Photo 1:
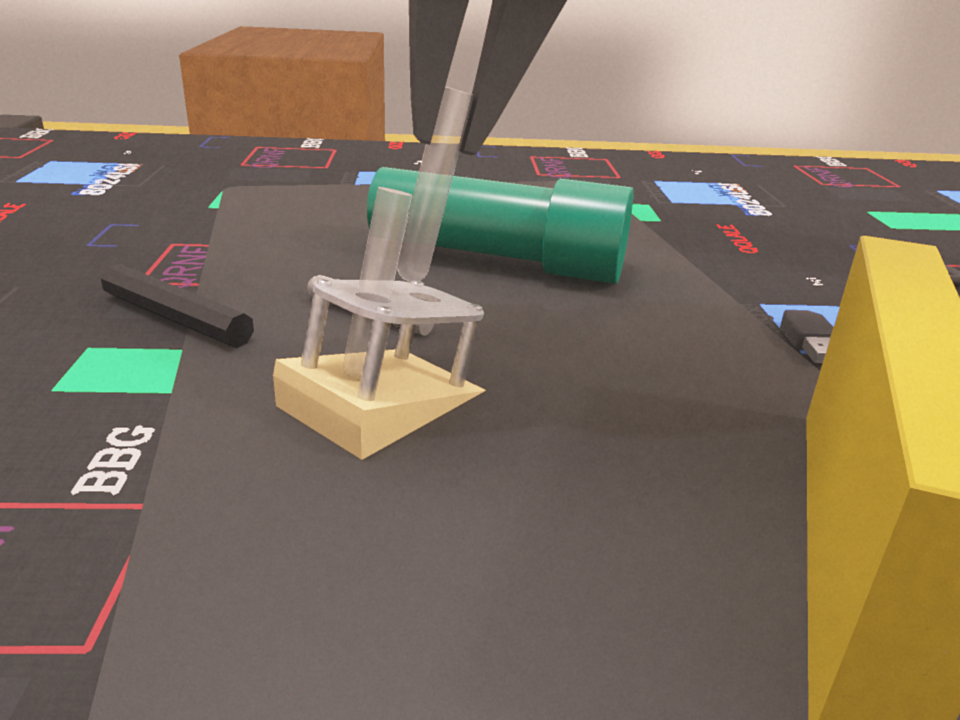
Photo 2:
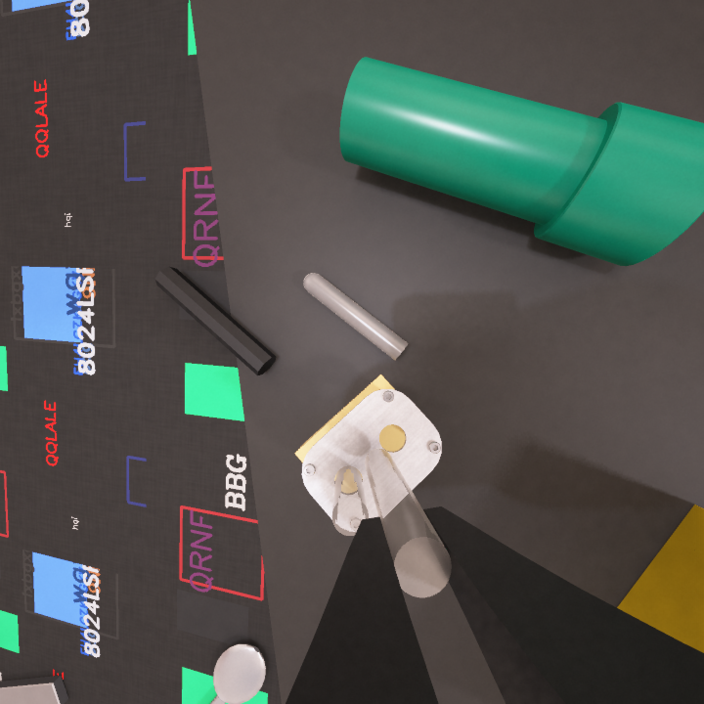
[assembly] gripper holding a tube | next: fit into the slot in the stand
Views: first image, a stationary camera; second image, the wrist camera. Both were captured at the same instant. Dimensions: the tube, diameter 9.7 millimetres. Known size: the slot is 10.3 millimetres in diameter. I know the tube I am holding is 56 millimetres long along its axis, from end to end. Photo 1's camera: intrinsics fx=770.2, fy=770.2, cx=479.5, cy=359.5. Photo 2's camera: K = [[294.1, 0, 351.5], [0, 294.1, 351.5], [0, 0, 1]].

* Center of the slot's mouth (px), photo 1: (425, 297)
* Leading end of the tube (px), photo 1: (409, 280)
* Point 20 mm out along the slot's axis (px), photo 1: (439, 234)
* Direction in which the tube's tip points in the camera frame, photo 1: [-0.27, 0.90, 0.34]
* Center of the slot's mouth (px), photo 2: (392, 438)
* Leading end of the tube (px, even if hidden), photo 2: (377, 458)
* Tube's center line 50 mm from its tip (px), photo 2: (413, 544)
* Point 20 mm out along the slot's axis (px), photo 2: (403, 449)
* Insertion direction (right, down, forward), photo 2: [-0.03, 0.13, 0.99]
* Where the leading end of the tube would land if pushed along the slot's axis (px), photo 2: (375, 455)
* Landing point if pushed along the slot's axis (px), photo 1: (405, 297)
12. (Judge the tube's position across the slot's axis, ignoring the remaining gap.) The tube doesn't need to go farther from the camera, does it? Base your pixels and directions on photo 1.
Yes, it does.
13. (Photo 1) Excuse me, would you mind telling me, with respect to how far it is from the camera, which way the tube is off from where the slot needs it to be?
Too near the camera
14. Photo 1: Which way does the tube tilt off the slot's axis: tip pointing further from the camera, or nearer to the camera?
Further
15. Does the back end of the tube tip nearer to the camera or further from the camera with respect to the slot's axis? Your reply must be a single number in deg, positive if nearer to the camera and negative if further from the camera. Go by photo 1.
4
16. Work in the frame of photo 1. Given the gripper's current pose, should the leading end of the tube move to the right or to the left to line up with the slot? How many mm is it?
Right, 5.8 mm
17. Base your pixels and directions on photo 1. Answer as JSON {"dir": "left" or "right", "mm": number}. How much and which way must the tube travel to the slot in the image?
{"dir": "right", "mm": 5.8}
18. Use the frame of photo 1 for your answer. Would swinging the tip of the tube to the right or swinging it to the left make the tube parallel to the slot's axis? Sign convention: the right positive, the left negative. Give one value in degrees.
2
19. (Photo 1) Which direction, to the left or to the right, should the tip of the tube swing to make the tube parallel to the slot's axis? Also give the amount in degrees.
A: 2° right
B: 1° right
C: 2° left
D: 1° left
A
